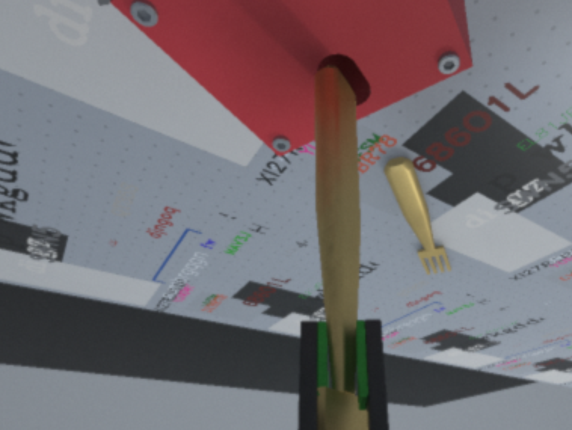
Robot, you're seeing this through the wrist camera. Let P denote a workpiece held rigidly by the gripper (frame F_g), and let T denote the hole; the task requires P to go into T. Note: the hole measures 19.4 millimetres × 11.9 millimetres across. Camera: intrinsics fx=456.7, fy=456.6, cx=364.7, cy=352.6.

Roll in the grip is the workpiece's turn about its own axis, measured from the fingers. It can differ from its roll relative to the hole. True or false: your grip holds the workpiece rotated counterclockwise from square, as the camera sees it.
True
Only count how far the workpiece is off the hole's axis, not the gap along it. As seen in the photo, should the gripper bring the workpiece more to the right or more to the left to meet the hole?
It should bring it more to the right.
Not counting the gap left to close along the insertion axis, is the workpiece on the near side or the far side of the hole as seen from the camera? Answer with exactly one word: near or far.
near
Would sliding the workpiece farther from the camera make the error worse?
No
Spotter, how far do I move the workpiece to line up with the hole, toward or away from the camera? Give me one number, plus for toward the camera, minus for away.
-1.4 mm
